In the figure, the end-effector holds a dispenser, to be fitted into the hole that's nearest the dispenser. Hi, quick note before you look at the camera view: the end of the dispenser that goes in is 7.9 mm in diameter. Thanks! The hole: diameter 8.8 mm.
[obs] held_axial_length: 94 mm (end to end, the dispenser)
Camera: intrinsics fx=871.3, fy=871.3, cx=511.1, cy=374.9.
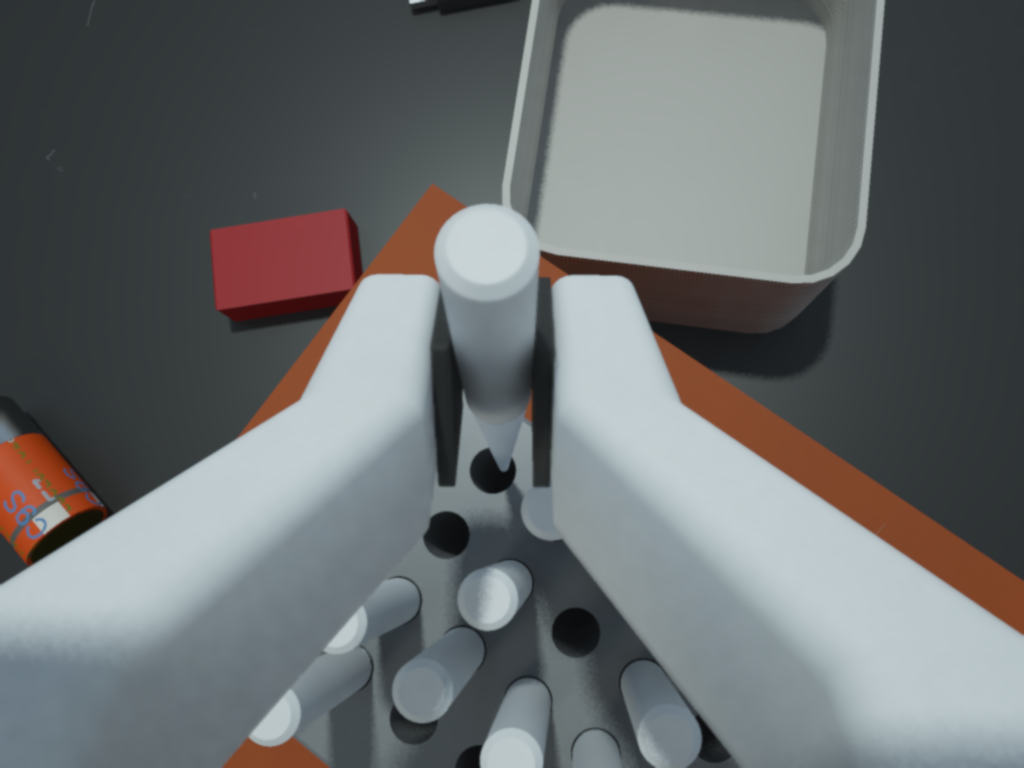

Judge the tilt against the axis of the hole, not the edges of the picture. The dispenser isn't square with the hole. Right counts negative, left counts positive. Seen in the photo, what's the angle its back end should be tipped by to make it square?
3.7°
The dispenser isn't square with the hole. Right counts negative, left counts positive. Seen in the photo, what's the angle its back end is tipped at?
-3.7°
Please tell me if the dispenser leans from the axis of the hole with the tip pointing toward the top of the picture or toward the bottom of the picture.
Down
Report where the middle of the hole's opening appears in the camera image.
(492, 470)
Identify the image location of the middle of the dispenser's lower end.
(503, 467)
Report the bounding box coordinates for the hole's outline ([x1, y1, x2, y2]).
[469, 447, 516, 494]
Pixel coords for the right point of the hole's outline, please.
(516, 470)
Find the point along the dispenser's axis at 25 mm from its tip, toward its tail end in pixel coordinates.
(501, 437)
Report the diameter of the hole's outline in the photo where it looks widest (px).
47
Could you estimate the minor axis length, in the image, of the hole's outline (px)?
46
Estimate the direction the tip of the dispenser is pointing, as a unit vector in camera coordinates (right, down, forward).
[0.01, 0.28, 0.96]
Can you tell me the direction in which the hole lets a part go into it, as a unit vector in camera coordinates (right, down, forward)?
[0.07, 0.18, 0.98]
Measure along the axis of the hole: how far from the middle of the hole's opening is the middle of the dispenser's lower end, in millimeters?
Can't tell exactly when looking along the axis: probably 1 to 18 mm. A look from the side would settle it.
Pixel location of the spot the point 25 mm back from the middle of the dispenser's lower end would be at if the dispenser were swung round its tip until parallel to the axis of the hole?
(490, 453)
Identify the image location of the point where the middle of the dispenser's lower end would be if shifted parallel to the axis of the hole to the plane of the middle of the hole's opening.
(506, 469)
